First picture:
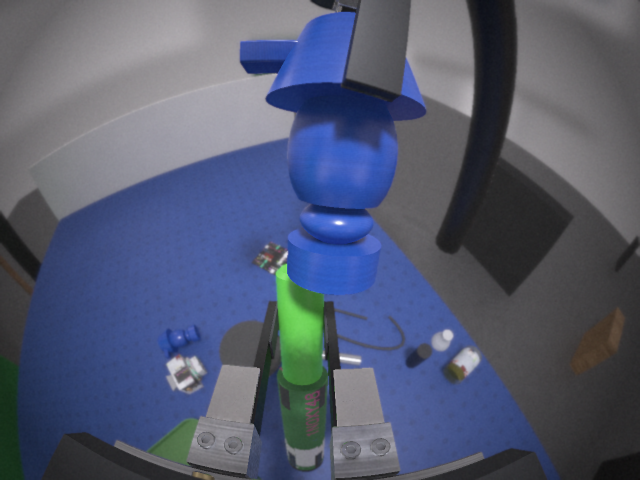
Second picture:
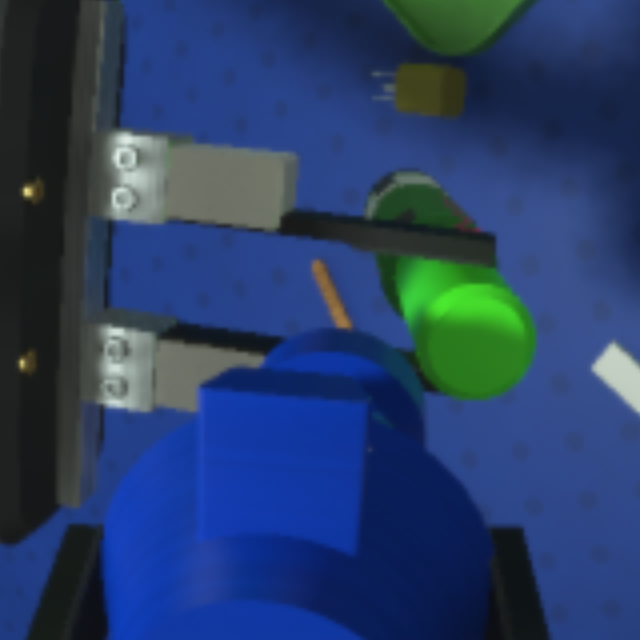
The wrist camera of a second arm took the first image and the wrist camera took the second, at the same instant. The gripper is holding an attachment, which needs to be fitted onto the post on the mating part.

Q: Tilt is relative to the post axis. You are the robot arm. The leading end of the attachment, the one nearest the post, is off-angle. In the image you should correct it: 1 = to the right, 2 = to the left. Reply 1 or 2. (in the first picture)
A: 1
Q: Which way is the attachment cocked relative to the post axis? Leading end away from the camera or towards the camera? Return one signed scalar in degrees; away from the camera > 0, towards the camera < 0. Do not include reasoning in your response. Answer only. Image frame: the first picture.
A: 5
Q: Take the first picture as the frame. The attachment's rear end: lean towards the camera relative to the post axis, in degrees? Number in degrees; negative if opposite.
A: 5
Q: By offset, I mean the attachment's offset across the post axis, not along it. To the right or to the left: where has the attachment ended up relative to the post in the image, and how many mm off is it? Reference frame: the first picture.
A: To the right, 12.0 mm
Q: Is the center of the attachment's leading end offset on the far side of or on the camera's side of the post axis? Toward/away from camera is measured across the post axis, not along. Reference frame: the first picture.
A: camera's side
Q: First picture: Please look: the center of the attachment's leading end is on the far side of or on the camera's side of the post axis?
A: camera's side
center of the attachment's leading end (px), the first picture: [331, 272]
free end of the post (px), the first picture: [300, 268]
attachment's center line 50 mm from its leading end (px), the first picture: [344, 119]
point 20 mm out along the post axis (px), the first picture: [299, 222]
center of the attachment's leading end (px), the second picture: [336, 412]
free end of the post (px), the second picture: [478, 346]
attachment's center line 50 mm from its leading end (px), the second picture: [299, 568]
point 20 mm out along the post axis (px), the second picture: [496, 381]
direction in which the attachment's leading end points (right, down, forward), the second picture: [0.09, -0.26, 0.96]
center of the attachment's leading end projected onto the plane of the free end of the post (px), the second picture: [336, 399]
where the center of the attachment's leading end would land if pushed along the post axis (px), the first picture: [330, 290]
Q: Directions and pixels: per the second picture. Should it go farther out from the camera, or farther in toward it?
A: Farther in toward the camera, 3.2 mm.
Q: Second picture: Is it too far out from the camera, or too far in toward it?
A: Too far out from the camera, 3.2 mm.
